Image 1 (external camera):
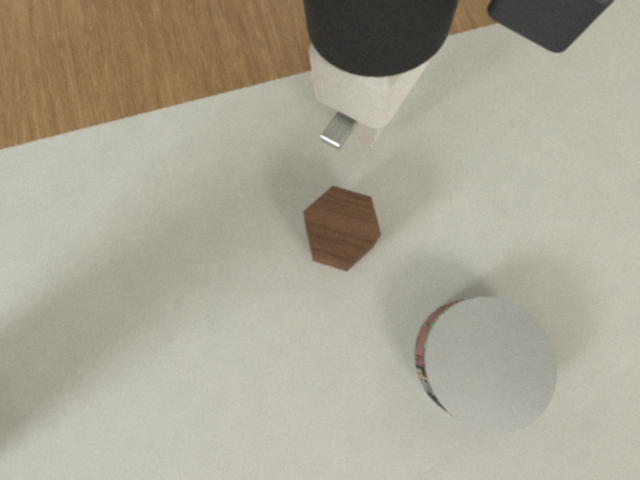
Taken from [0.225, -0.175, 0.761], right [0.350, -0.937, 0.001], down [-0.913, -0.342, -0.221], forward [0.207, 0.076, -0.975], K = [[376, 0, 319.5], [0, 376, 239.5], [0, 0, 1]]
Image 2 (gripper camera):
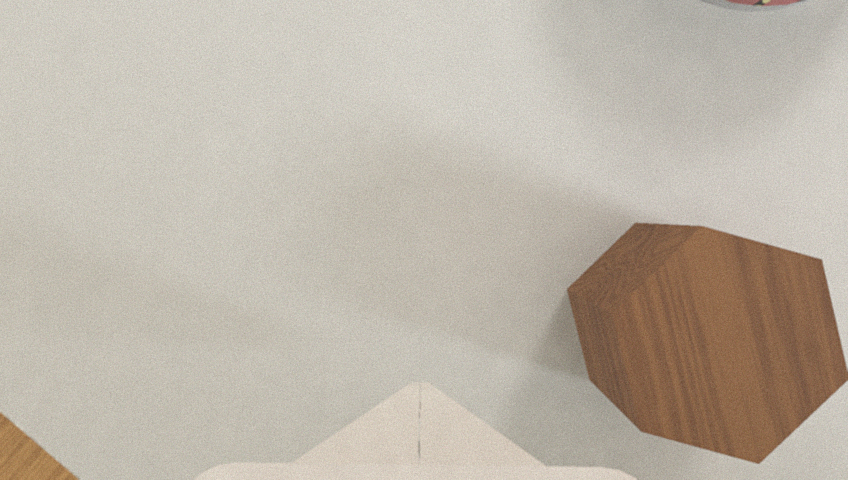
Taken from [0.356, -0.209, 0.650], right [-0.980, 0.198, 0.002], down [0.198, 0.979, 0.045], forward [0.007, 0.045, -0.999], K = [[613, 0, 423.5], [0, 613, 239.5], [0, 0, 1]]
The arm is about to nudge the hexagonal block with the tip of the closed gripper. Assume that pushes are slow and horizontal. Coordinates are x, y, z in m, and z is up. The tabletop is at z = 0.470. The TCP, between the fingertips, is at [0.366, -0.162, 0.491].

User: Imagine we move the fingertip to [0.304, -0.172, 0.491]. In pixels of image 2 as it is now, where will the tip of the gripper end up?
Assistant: [647, 312]

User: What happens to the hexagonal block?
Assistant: It slides, and turns clockwise by about 15° (seen from above).

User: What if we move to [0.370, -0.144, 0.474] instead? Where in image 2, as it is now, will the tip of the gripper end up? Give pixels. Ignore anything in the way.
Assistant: [419, 437]

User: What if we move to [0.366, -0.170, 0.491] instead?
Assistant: [414, 365]

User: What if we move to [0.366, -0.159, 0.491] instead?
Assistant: [422, 404]

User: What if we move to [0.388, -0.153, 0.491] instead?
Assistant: [344, 442]

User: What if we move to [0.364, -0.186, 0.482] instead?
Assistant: [409, 298]
